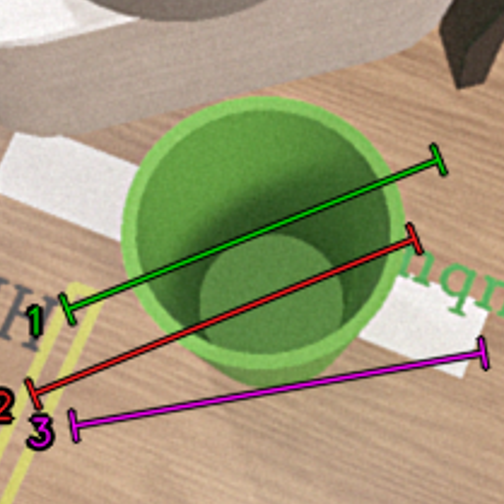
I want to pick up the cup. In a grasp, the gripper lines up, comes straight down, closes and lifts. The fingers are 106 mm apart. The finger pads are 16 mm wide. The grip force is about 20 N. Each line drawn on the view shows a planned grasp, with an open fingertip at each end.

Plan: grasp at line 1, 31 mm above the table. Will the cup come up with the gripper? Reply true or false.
true
